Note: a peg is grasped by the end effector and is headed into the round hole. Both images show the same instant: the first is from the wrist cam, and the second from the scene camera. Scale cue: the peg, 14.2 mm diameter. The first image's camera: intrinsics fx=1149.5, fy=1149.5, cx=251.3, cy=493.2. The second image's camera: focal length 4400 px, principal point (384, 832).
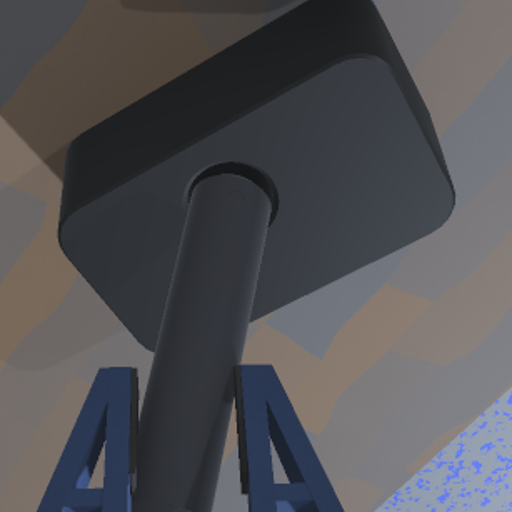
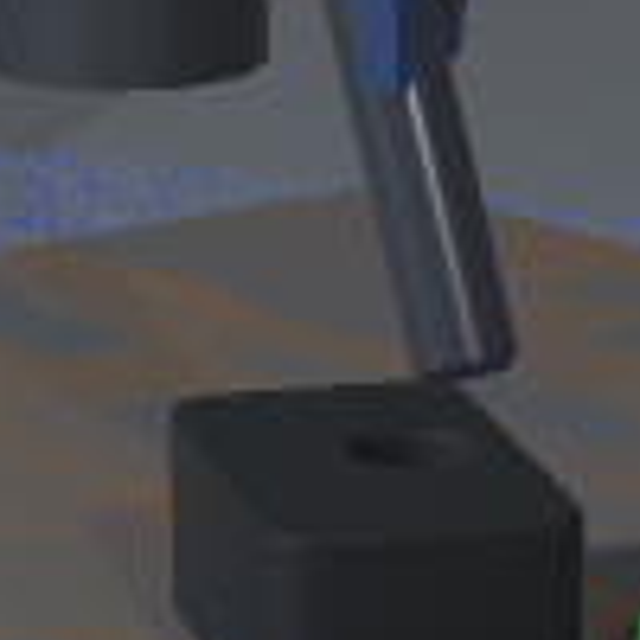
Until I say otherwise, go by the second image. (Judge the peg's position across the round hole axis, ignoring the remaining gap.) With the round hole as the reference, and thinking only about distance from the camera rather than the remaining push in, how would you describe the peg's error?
Closer to the camera than the target
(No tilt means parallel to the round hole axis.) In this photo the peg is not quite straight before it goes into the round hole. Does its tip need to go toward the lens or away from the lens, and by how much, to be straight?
Away from the lens, 17°
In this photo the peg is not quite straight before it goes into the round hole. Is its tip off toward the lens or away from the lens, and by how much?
Toward the lens, 17°
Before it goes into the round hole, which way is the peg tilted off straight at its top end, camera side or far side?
Far side
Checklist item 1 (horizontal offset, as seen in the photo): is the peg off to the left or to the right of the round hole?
Right
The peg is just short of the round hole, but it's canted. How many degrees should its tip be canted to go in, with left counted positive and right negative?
+14°
